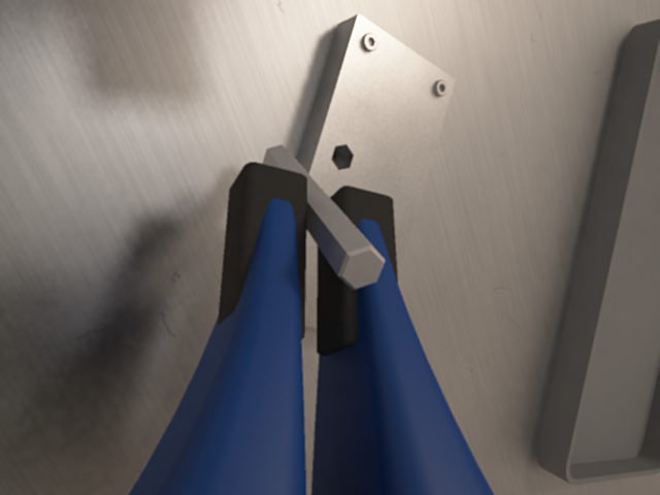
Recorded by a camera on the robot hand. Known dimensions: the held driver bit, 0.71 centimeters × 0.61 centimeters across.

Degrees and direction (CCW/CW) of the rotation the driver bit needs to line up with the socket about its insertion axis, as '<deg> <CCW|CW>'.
8 CW

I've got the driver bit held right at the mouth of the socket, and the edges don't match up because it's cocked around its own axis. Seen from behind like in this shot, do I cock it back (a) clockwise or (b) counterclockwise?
a

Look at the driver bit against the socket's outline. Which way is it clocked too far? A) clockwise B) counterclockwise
B

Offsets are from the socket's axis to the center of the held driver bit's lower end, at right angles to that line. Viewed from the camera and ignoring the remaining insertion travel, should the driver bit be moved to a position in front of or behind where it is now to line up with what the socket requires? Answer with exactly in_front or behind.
behind

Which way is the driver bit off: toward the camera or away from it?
Toward the camera, 24.8 mm.

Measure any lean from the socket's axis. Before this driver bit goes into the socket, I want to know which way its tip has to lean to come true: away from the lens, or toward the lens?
Toward the lens

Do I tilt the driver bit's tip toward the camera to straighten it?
Yes.

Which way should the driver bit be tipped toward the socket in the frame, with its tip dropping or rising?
dropping

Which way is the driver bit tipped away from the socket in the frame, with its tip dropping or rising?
rising

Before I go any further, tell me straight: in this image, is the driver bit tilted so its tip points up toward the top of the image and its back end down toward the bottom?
Yes
